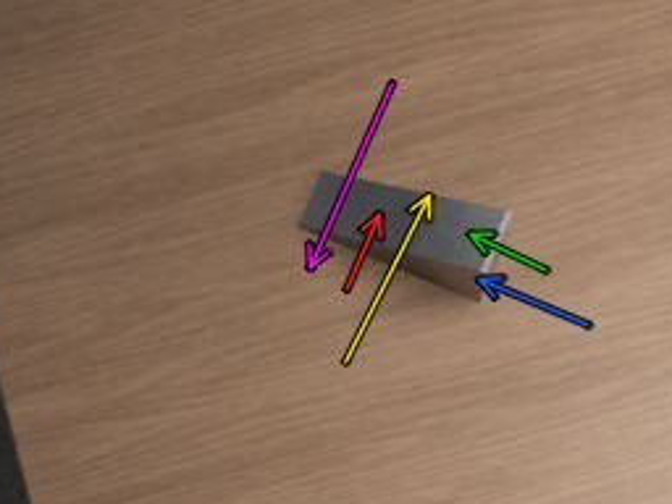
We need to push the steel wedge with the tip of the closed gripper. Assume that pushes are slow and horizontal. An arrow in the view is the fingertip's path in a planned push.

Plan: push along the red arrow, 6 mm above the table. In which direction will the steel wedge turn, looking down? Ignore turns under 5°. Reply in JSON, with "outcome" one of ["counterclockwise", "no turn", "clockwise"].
{"outcome": "clockwise"}
